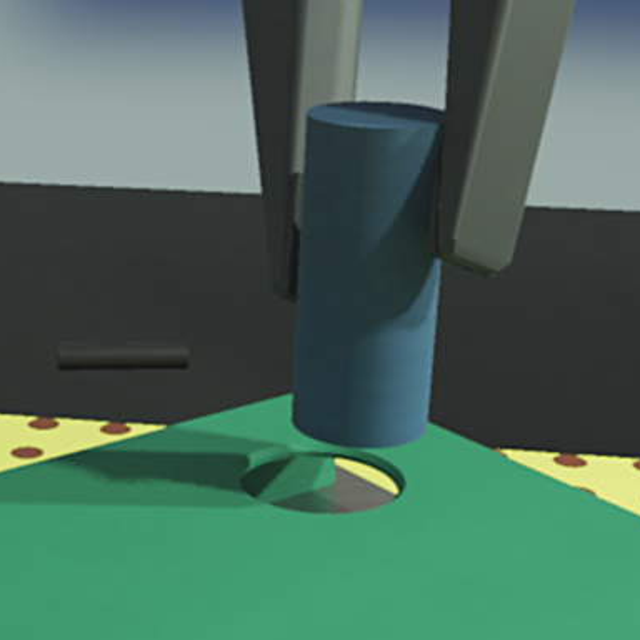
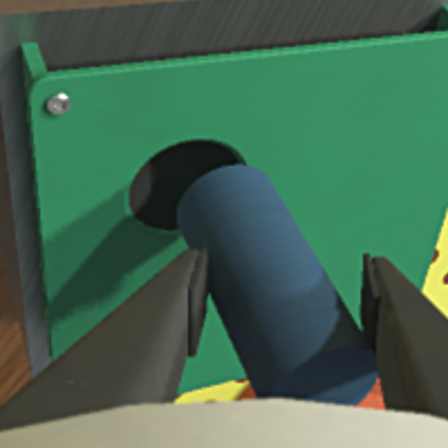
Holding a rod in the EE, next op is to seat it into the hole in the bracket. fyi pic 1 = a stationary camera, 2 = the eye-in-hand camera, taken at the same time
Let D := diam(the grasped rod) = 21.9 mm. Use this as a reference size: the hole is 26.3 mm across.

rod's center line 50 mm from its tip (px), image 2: [322, 388]
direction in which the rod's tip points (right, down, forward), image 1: [-0.01, 0.93, 0.36]
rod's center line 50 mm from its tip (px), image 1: [379, 117]
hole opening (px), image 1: [318, 476]
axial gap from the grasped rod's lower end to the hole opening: 11 mm
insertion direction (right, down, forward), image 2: [-0.39, -0.63, 0.67]
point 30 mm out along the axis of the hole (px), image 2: [233, 285]
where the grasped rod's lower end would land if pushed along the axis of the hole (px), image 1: [354, 482]
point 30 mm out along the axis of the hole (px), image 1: [328, 306]
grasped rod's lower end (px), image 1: [358, 422]
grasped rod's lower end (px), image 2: [226, 206]

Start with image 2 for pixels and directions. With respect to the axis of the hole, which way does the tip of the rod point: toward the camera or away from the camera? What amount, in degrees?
0 degrees
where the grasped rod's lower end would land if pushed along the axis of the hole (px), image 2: [210, 175]
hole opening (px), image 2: [188, 191]
